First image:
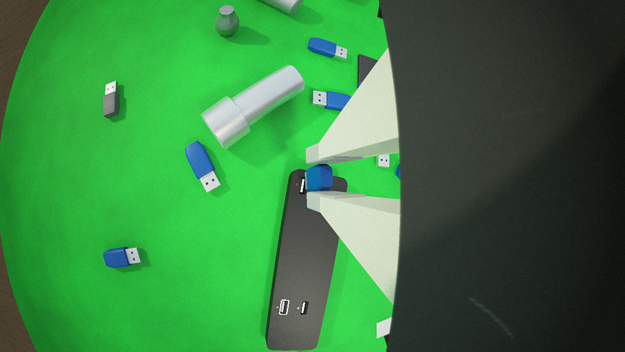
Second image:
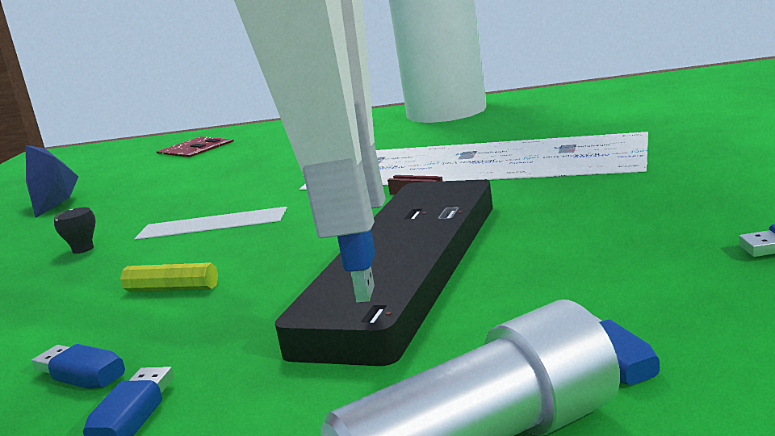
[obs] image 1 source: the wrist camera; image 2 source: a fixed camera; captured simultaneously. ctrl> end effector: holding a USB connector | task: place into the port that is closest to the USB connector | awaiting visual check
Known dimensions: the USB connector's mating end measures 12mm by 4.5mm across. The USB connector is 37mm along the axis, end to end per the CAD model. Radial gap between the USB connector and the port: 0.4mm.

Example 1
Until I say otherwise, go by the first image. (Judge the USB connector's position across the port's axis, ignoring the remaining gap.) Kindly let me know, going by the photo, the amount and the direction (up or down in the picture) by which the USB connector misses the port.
Up, 3.2 mm
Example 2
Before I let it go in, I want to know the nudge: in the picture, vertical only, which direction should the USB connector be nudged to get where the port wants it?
Down
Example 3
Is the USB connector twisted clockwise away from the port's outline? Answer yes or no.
No
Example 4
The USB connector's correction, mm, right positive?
-0.8 mm
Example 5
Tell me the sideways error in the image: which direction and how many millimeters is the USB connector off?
Right, 0.8 mm
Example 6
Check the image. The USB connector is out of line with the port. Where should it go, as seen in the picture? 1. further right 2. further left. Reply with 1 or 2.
2
